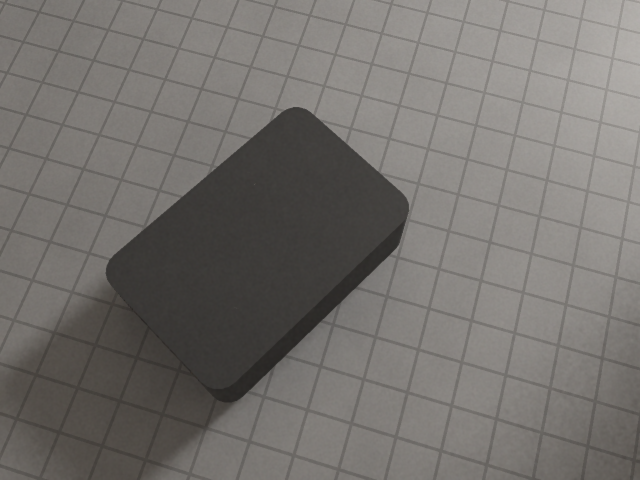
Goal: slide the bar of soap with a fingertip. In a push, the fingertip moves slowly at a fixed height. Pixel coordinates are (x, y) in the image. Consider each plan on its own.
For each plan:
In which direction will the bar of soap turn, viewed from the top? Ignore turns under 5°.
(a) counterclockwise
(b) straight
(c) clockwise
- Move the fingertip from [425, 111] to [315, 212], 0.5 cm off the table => b
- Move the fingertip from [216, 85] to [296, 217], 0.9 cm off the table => c
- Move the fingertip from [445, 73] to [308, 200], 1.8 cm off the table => b
